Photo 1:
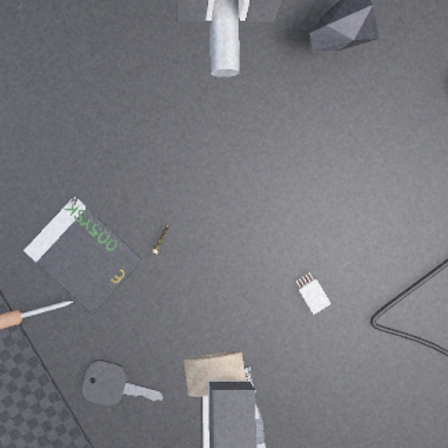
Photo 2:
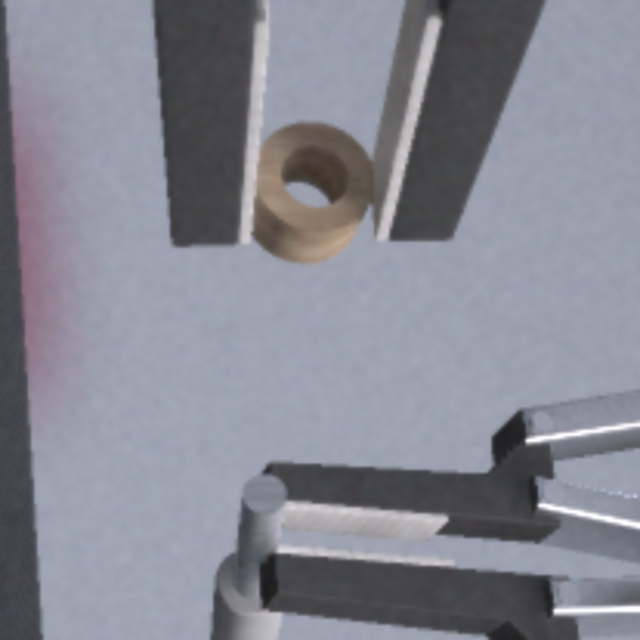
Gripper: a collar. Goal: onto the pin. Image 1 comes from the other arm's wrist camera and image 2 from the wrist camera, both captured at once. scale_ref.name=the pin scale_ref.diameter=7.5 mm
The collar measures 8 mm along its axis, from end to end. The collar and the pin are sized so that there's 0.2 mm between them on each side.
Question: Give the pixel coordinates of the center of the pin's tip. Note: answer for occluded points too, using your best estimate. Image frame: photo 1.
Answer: (225, 73)

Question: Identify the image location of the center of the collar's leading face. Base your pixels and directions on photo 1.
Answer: (212, 355)

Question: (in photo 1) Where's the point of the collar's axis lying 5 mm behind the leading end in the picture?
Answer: (215, 376)

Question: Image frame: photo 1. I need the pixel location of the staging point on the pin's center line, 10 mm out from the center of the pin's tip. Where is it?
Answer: (225, 110)

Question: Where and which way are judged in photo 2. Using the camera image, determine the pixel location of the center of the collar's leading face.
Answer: (299, 211)

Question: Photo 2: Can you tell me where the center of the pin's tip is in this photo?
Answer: (264, 494)

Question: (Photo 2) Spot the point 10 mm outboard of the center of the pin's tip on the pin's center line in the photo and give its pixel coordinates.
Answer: (268, 467)

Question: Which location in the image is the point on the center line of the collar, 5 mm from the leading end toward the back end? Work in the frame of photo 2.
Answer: (309, 190)

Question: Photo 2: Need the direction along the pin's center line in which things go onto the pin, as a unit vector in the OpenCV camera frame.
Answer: [0.01, 0.39, 0.92]

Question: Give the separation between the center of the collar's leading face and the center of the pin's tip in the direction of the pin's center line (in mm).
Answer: 71.0 mm

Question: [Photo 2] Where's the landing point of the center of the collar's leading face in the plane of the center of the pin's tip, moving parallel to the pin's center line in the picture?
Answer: (263, 470)

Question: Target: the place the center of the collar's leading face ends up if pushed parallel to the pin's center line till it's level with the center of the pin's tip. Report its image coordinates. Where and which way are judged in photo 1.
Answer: (208, 73)

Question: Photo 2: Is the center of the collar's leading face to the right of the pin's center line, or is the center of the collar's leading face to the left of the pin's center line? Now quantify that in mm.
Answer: Left, 0.8 mm

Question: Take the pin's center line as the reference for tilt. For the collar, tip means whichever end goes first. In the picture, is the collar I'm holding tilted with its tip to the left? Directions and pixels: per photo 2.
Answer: Yes

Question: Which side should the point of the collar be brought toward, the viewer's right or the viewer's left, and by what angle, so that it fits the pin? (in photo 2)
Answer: The viewer's right, 8°

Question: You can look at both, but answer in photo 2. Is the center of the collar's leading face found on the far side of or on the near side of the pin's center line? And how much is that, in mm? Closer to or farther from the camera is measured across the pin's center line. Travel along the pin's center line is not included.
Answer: Far side, 4.3 mm

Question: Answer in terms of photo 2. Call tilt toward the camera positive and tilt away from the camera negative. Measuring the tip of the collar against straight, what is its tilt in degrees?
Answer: -7°

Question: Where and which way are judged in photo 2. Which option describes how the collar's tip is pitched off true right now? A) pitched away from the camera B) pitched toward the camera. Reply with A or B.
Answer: A

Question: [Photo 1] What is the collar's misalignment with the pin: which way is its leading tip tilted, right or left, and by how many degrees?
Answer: Left, 9 degrees

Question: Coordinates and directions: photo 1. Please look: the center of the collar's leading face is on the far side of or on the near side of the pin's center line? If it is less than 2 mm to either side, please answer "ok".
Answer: ok
